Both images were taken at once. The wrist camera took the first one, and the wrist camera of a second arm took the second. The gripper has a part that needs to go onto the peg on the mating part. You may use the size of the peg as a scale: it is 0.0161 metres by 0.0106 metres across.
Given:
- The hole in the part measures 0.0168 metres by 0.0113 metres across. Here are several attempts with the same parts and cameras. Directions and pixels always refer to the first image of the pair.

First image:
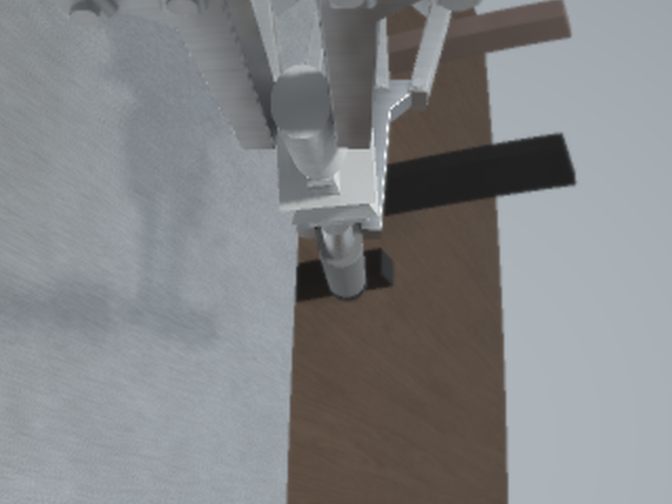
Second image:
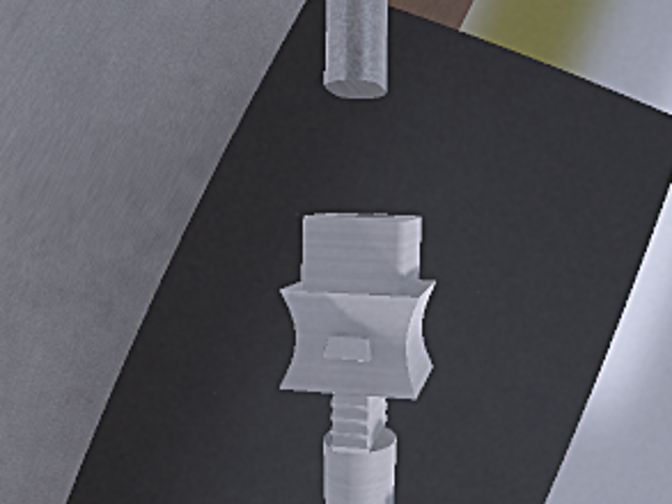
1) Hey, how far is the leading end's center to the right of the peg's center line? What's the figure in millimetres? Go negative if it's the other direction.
2.2

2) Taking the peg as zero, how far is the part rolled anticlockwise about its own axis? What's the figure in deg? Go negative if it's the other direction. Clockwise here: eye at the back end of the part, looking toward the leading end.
-2.5

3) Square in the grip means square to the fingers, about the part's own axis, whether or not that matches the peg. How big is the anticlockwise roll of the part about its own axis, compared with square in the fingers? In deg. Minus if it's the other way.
5.0

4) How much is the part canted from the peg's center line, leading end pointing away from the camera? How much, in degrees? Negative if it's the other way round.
5.5

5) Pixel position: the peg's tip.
[334, 212]

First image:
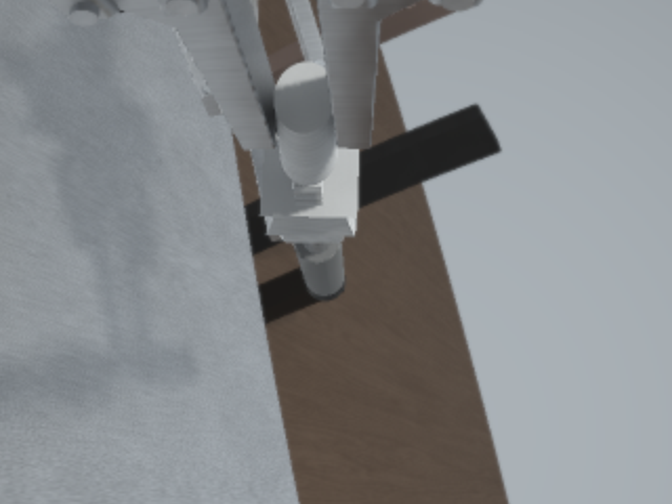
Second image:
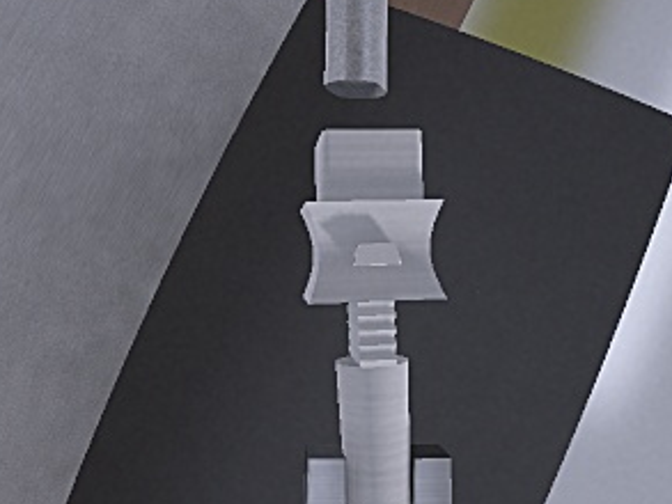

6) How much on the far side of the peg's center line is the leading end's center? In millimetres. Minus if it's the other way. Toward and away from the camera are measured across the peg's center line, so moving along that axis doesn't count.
-4.2

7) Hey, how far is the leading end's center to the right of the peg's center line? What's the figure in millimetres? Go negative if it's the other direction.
1.4

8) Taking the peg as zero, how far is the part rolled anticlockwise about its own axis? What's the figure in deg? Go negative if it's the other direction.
-20.5

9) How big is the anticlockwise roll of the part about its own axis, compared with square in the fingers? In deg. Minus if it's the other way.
-0.1

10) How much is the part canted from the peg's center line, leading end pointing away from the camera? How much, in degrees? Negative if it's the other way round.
1.8

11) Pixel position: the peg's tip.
[308, 203]
